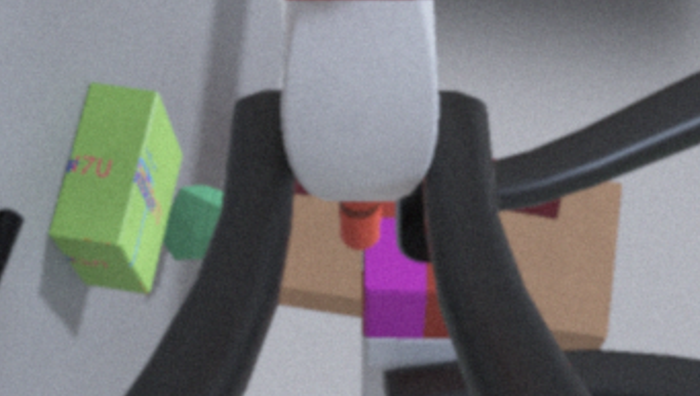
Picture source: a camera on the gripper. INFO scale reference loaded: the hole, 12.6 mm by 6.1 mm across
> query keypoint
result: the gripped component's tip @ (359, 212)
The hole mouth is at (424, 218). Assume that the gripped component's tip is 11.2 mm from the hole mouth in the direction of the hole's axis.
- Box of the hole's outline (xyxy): [399, 179, 449, 259]
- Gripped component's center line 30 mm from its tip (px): (359, 33)
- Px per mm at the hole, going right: 8.0
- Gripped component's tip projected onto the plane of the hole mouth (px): (359, 265)

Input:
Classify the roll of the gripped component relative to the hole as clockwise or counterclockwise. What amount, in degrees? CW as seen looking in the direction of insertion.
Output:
0 degrees

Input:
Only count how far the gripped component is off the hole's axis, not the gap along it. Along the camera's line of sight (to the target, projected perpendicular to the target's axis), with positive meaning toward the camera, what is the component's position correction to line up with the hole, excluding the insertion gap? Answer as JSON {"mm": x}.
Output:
{"mm": -8}

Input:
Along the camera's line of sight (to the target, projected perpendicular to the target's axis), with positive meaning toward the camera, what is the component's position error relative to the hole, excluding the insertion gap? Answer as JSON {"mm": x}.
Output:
{"mm": 8}
